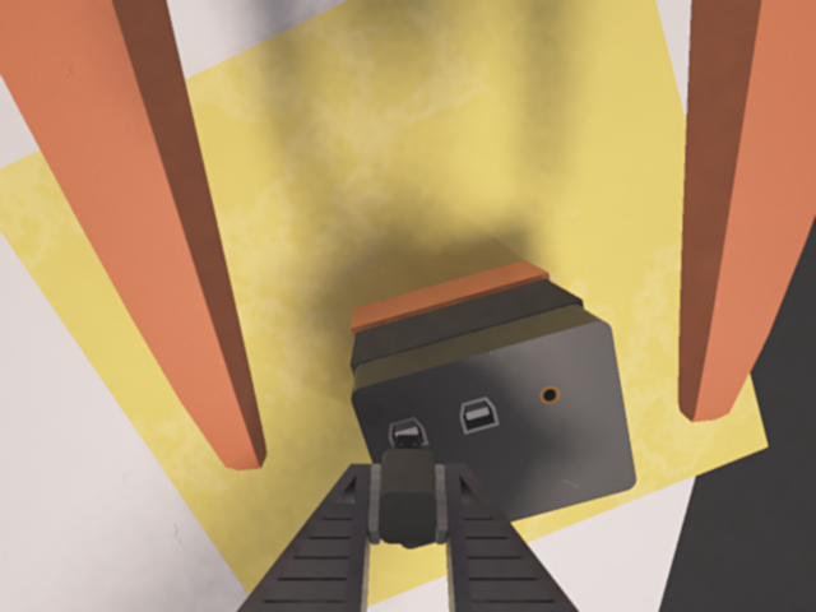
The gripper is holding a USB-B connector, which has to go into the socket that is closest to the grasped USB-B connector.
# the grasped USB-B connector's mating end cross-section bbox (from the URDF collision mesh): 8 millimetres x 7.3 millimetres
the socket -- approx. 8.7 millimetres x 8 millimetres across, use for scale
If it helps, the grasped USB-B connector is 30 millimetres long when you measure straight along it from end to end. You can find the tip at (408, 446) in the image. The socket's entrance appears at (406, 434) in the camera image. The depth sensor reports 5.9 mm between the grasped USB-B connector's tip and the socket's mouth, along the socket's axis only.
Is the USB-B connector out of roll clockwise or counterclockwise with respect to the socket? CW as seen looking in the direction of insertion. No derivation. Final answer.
clockwise
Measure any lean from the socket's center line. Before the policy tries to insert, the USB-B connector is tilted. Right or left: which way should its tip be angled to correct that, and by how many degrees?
Left, 3 degrees
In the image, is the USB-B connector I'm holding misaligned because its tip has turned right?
Yes
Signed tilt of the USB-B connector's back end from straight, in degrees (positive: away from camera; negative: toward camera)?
-3°
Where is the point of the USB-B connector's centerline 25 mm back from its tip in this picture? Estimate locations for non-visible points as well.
(408, 504)
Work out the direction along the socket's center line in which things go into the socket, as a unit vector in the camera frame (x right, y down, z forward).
[-0.05, -0.25, 0.97]
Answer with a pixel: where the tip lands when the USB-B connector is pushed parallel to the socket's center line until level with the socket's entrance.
(406, 434)
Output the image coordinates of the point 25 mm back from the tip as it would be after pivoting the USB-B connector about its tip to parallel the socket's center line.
(413, 508)
